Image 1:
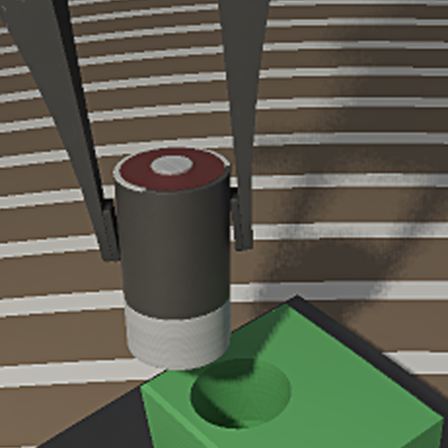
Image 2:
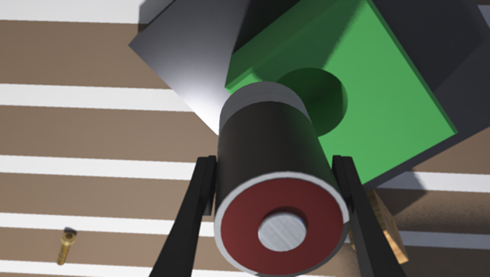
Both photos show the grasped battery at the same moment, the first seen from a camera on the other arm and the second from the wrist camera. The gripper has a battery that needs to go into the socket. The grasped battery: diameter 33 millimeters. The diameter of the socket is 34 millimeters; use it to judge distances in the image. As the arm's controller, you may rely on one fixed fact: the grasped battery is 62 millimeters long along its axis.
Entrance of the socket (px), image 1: (240, 392)
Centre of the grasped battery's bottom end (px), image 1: (178, 339)
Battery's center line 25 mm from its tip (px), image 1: (176, 273)
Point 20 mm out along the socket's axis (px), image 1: (235, 347)
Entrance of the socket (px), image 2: (307, 105)
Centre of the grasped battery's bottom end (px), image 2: (263, 122)
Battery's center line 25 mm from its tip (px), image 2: (268, 156)
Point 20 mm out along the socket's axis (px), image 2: (311, 130)
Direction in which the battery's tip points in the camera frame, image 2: [-0.03, -0.46, 0.89]
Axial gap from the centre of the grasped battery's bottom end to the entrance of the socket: 21.3 mm
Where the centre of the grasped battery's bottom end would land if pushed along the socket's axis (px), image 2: (263, 96)
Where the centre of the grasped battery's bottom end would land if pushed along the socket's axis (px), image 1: (186, 387)

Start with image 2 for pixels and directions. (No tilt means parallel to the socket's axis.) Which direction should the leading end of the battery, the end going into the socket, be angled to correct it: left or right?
right

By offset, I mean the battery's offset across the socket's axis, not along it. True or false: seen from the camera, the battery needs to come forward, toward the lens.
False

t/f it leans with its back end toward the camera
true
